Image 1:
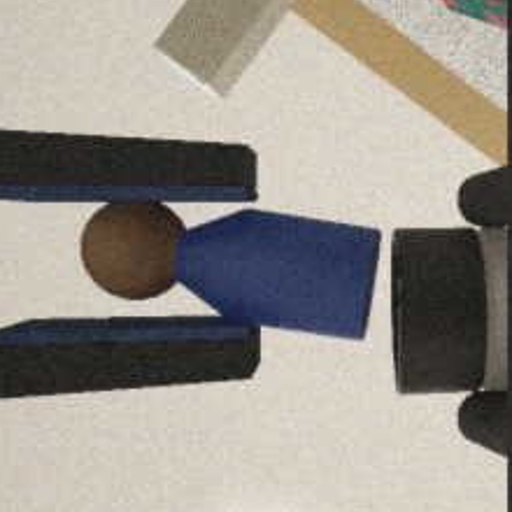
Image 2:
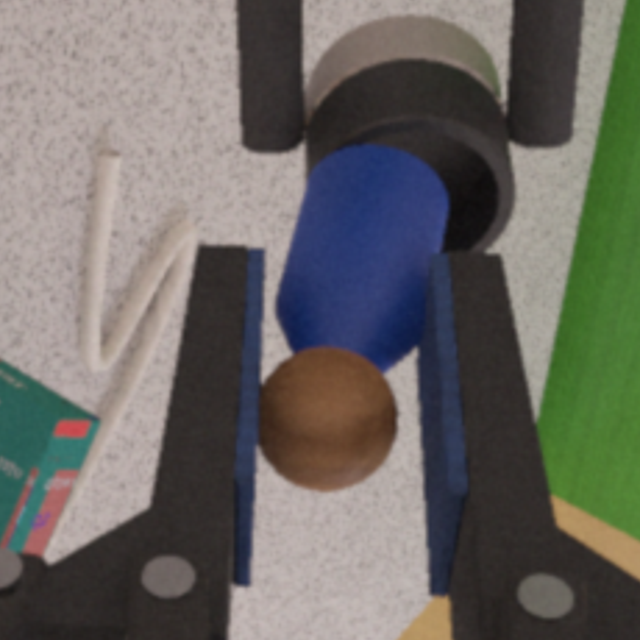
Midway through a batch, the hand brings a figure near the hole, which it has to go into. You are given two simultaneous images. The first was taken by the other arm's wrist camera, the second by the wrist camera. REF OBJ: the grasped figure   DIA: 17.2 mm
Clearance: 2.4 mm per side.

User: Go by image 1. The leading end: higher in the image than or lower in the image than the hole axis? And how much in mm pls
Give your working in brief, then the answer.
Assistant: Leading end at (373, 285), hole at (395, 311)
Gap along the axis ≈ 3.4 mm
Pushed straight in, it lands at (395, 284)
Its miss has a component of 26.7 px toward the top of the picture
Scale that way ≈ 6.49 px/mm
Offset = 26.7 / 6.49 = 4.1 mm
Answer: 4.1 mm higher
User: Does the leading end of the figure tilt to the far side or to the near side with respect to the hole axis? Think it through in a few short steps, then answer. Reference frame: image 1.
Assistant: If it were straight, the figure would be seen about 88° from end-on
It's seen about 92° from end-on
Its rear end leans 92 - 88 = 4° to the far side, so its leading end points to the near side
Answer: Near side
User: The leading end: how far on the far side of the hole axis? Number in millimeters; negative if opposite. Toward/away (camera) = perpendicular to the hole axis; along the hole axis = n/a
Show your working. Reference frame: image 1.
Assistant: Image 1: leading end at (373, 285), hole at (395, 311)
Image 2: leading end at (376, 198), hole at (409, 204)
Let g be the gap along the axis, d the offset away from image 1's camera, and s the offset downward in image 1
s ≈ -4.1 mm
In image 1 it looks 3.2 mm out along the axis: 1.0 g + 0.05 d = 3.2
In image 2 it looks -1.2 mm out along the axis: 0.62 g + 0.78 d + 0.05 s = -1.2
Solving: g = 3.4 mm, d = -4.0 mm
Answer: -4.0
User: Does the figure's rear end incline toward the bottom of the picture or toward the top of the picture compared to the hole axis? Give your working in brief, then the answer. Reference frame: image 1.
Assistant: Leading end at (373, 285)
30 mm back along its center line: (173, 254)
If it were straight, that would be at (167, 290)
The difference has a component of 36.7 px toward the top of the picture
At about 6.76 px/mm, that's 36.7 / 6.76 = 5.4 mm
Its rear end leans asin(5.4 / 30) = 10° that way, so its leading end points toward the bottom of the picture
Answer: Up
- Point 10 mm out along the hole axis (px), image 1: (330, 313)
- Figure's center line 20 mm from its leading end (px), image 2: (348, 316)
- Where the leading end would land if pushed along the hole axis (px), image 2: (375, 180)
